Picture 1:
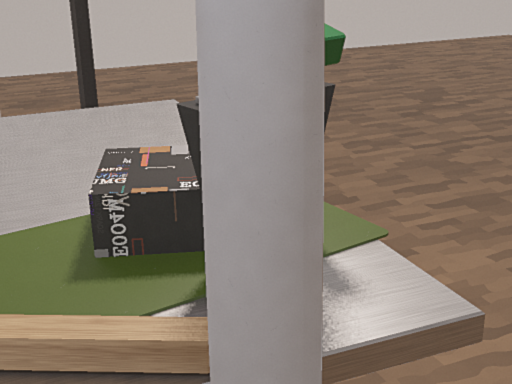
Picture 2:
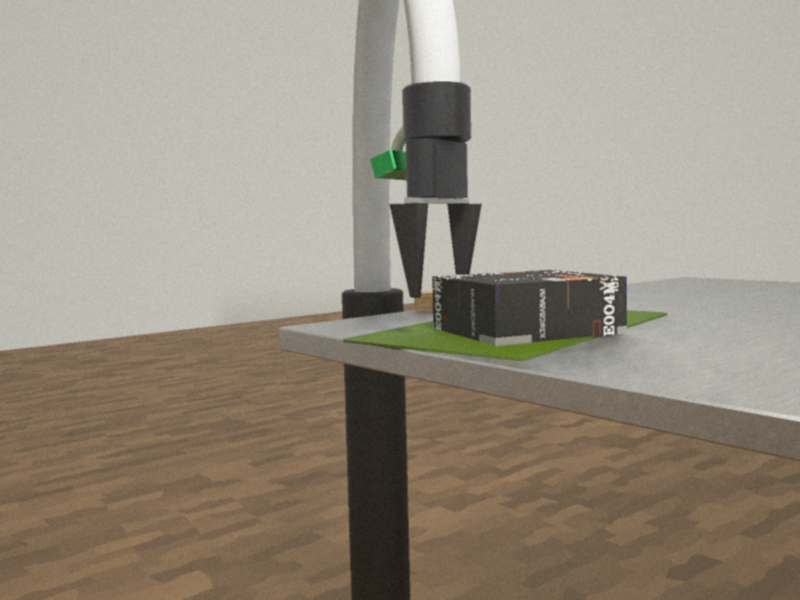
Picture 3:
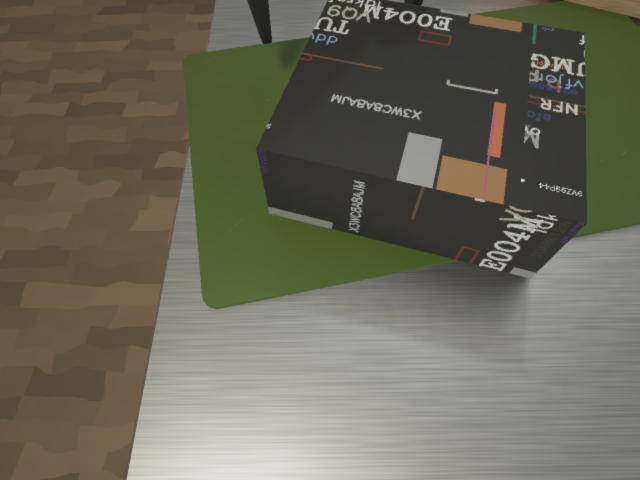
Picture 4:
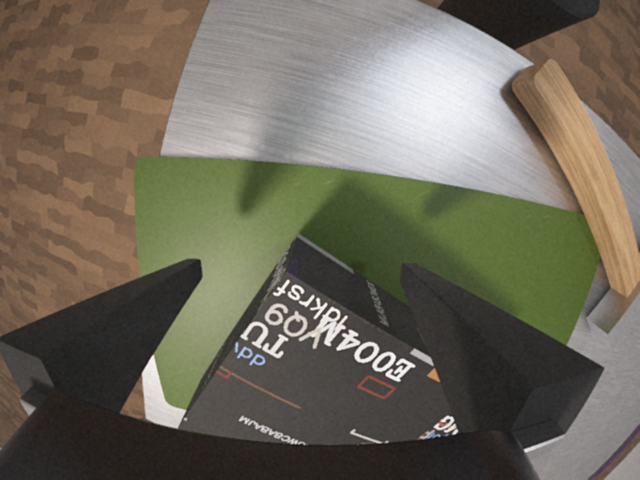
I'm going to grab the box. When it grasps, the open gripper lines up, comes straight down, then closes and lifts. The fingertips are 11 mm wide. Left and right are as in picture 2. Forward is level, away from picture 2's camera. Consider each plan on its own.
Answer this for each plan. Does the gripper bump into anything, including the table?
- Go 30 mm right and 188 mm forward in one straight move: No.
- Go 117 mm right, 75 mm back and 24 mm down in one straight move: Yes.
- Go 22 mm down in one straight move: No.
